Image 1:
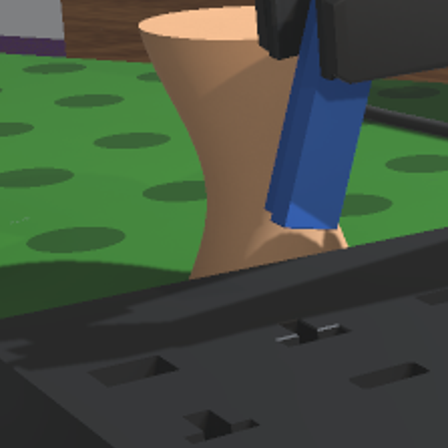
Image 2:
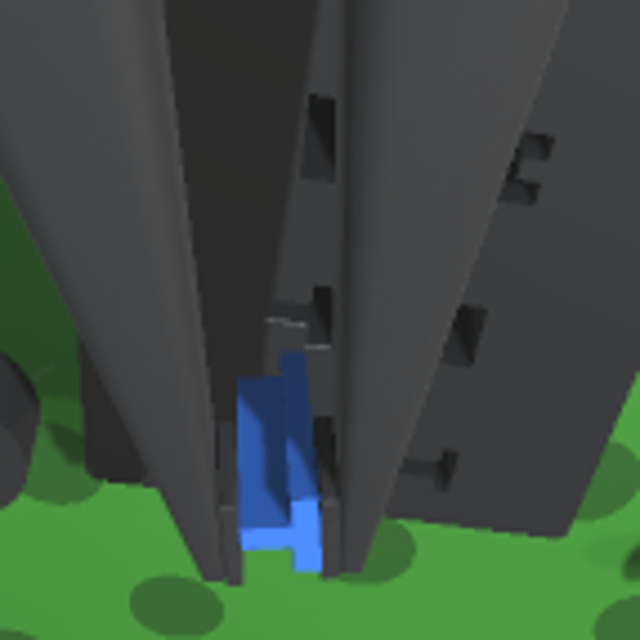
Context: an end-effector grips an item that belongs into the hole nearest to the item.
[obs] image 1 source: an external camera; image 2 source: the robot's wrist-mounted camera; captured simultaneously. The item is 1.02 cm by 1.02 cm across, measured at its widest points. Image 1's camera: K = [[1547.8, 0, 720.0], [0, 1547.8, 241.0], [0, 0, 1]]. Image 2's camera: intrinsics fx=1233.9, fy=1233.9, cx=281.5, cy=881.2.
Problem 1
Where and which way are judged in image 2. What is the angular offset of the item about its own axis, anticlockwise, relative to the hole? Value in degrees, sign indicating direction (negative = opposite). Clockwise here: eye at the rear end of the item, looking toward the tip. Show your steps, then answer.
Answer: Across its tip, its midline runs from [237, 387] to [305, 383]
Matched to the hole, that would run from [237, 382] to [305, 388]
So it's rolled about 9° anticlockwise
=> 9

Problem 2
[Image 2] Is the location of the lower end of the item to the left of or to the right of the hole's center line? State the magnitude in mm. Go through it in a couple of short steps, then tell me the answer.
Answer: Tip at [271, 385], hole at [301, 315]
Gap along the axis ≈ 17.2 mm
Pushed straight in, it lands at [280, 308]
Its miss has a component of 22.4 px to the left
Scale that way ≈ 6.47 px/mm
Offset = 22.4 / 6.47 = 3.5 mm
=> left, 3.5 mm

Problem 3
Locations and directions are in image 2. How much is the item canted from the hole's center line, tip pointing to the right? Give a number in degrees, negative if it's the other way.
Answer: -5

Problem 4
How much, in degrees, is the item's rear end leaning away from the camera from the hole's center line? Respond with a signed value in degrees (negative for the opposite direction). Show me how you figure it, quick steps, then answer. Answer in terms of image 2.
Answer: If it were straight, the item would be seen about 41° from end-on
It's seen about 26° from end-on
Its rear end leans 41 - 26 = 15° nearer to the camera, so its tip points further from the camera
=> -15
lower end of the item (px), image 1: [291, 219]
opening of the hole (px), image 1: [304, 329]
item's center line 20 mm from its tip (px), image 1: [319, 96]
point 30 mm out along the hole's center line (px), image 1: [292, 144]
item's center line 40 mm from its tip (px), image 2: [280, 535]
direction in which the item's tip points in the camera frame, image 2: [-0.03, -0.74, 0.67]
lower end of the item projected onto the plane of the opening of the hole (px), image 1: [297, 323]
